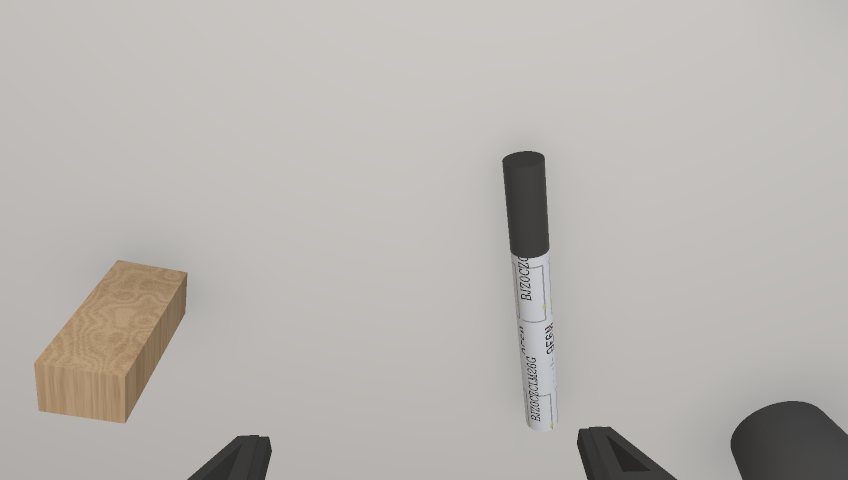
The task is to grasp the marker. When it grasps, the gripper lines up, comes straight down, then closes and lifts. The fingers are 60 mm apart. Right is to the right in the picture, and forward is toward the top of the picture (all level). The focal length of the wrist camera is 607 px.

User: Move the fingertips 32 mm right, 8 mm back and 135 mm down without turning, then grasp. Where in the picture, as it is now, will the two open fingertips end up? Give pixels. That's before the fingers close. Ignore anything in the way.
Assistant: (423, 188) and (574, 184)

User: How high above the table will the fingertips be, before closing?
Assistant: 6 mm

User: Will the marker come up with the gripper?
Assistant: Yes.

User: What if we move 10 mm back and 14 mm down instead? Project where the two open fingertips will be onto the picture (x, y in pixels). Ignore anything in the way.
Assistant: (289, 426) and (557, 419)

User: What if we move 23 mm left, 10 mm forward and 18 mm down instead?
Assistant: (173, 347) and (455, 340)

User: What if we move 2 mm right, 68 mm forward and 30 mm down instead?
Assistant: (268, 53) and (595, 47)

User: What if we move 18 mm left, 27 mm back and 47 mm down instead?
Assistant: (254, 380) and (464, 375)

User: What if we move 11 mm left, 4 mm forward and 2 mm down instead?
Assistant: (214, 421) and (520, 413)

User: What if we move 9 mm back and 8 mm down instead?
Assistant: (283, 442) and (563, 435)
